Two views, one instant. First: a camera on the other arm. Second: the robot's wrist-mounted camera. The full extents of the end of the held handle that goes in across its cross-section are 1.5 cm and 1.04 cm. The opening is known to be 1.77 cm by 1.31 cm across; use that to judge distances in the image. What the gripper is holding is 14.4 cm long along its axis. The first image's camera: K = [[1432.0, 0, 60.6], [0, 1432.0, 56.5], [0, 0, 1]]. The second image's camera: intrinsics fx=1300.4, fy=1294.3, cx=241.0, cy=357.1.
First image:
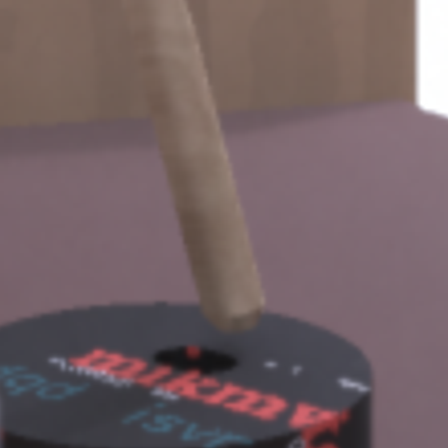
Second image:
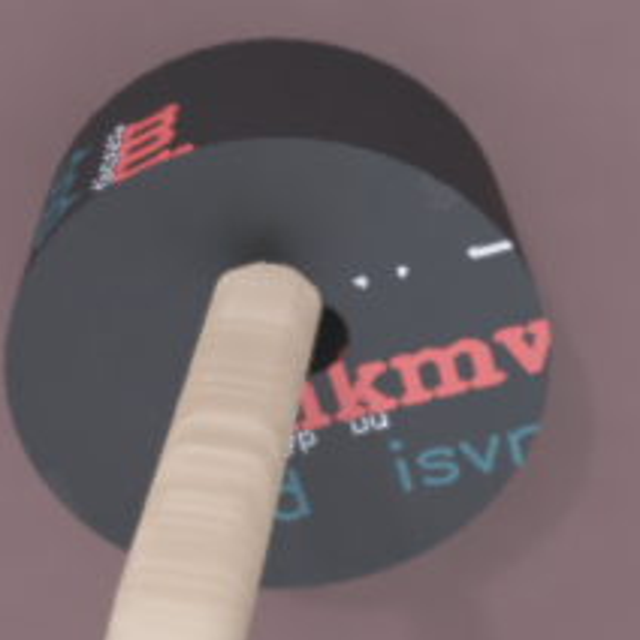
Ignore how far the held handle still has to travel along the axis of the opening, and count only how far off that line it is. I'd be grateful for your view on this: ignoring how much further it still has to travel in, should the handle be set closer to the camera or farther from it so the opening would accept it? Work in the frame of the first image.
closer
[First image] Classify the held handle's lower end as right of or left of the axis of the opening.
right
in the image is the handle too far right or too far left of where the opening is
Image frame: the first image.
too far right
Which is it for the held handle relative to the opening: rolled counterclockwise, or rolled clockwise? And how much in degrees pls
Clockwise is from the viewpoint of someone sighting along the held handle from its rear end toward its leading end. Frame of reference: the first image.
clockwise, 19°
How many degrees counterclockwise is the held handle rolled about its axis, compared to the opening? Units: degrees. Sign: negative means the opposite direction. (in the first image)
-19
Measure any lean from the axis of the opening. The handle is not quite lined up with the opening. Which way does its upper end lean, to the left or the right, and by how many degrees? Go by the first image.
To the left, 13°
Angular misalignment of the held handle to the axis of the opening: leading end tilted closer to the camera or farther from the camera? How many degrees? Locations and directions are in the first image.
closer, 3°
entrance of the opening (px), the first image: [195, 359]
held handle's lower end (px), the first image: [238, 326]
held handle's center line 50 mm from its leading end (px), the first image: [175, 87]
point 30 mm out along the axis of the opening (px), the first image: [191, 209]
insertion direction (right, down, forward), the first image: [0.03, 0.99, 0.12]
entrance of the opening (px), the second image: [291, 342]
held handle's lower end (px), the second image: [272, 281]
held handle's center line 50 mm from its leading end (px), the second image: [199, 550]
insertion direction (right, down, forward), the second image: [0.01, -0.55, 0.84]
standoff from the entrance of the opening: 3.6 mm
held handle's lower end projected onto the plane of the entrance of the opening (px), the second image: [272, 269]
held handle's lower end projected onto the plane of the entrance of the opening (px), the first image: [238, 344]
